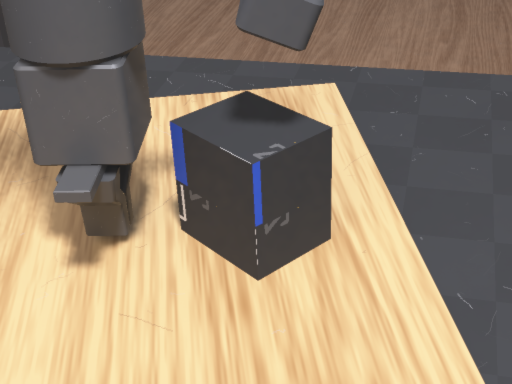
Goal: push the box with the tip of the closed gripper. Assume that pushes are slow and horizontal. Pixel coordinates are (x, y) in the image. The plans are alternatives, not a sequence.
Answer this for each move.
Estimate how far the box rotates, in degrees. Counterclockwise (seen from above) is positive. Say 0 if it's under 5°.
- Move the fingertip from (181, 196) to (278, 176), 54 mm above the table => 32
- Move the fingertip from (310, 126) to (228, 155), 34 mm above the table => 46
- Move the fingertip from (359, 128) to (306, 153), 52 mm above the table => -31
